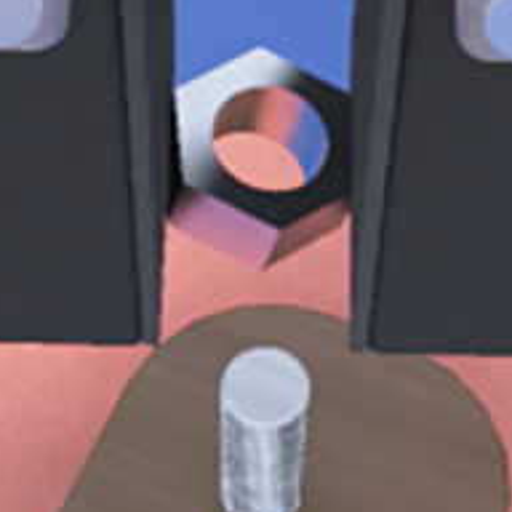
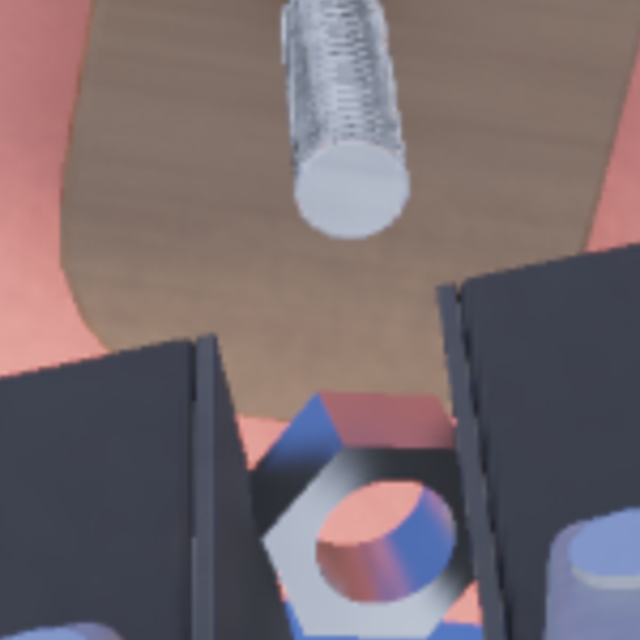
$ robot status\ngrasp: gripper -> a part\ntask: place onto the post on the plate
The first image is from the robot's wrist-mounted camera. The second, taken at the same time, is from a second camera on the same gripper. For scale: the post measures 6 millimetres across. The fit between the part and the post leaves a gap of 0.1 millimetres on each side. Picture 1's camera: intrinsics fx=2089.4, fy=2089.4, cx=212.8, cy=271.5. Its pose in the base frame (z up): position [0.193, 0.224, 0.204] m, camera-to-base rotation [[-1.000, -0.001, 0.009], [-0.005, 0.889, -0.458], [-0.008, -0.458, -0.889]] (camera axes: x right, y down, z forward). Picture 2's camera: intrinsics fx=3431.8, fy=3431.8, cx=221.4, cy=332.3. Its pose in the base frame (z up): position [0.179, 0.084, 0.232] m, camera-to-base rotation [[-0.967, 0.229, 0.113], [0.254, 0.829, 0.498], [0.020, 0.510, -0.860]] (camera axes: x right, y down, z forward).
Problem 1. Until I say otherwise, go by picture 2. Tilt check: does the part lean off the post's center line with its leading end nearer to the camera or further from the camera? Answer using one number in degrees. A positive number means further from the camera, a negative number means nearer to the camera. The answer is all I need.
1
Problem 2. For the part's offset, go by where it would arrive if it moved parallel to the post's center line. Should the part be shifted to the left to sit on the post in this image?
No
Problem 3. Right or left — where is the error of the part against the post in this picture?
Left
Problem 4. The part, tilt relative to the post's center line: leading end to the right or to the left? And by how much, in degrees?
11° left
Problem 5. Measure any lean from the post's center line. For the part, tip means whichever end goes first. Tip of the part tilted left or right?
Left
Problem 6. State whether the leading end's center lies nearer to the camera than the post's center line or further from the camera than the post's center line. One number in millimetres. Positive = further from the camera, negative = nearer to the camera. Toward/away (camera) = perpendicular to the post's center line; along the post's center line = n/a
0.2
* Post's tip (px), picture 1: (265, 385)
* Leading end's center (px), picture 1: (249, 183)
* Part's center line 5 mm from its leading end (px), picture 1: (269, 138)
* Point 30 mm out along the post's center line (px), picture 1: (273, 156)
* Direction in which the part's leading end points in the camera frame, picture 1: [-0.19, 0.43, 0.88]
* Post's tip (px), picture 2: (352, 190)
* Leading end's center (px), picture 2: (356, 484)
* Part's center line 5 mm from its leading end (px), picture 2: (384, 542)
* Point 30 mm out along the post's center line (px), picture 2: (388, 515)
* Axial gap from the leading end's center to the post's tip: 27.0 mm
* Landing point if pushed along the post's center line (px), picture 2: (327, 196)
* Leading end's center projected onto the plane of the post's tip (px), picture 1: (246, 385)
